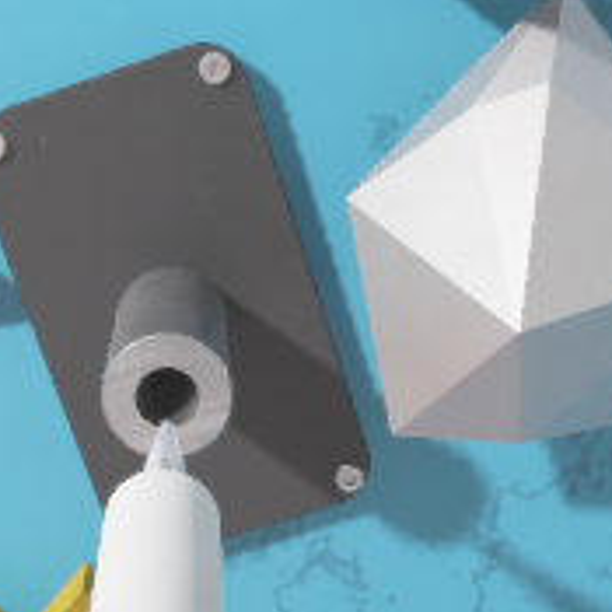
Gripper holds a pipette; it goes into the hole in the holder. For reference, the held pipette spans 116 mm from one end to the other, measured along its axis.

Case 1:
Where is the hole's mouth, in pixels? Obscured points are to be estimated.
(167, 398)
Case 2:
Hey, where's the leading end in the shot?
(167, 426)
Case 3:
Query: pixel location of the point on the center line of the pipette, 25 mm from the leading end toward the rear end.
(164, 484)
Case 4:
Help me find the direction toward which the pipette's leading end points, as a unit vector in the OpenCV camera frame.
[0.02, -0.27, 0.96]
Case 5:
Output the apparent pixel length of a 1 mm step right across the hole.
6.1
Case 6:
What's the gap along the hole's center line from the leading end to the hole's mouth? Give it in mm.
6.5 mm
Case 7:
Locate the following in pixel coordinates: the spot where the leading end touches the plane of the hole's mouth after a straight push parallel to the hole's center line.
(168, 413)
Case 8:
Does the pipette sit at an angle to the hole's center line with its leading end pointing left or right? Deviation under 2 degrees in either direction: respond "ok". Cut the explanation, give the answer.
ok
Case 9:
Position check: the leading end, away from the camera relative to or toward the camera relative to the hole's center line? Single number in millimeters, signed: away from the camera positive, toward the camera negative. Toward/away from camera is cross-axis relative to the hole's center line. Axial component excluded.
2.6
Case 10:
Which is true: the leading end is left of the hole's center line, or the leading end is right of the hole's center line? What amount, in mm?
0.3 mm right
